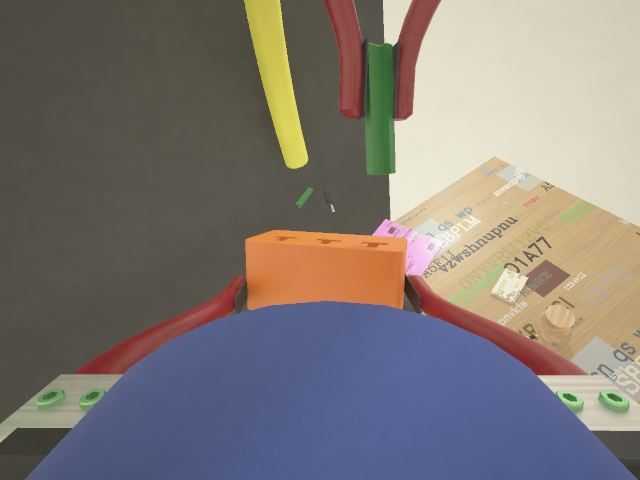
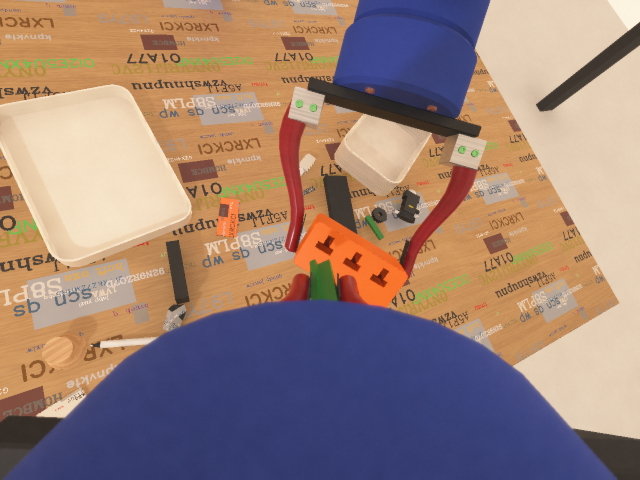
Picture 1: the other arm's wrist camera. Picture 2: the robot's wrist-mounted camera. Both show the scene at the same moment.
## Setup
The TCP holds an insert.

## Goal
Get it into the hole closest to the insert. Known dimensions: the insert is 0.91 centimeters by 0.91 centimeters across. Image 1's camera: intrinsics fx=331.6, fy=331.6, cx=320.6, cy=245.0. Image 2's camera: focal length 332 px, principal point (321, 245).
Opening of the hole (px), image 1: (373, 244)
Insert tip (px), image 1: (378, 174)
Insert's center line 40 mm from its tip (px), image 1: (374, 60)
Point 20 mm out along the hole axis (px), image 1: (375, 191)
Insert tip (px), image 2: (321, 265)
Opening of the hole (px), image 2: (327, 244)
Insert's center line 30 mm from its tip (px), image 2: (325, 291)
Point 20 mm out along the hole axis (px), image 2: (327, 254)
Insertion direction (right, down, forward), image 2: [0.02, -0.26, 0.96]
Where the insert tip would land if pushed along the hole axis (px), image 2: (322, 250)
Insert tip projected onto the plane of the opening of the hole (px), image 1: (375, 242)

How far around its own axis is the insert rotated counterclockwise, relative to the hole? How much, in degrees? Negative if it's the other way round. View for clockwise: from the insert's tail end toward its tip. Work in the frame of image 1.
-34

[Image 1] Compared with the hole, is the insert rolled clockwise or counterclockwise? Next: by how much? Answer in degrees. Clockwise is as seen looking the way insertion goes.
Clockwise, 34 deg

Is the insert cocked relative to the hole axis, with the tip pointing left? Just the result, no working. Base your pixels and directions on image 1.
No

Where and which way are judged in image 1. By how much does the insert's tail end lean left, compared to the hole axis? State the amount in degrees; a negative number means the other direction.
+5

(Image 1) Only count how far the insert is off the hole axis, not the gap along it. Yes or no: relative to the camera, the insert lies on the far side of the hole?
Yes

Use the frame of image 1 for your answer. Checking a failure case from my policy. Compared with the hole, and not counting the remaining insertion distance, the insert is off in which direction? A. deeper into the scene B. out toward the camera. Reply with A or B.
A

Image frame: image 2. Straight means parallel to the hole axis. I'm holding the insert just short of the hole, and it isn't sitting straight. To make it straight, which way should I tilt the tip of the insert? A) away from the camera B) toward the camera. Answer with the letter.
A

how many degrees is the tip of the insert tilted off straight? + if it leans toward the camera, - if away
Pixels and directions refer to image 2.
+2°
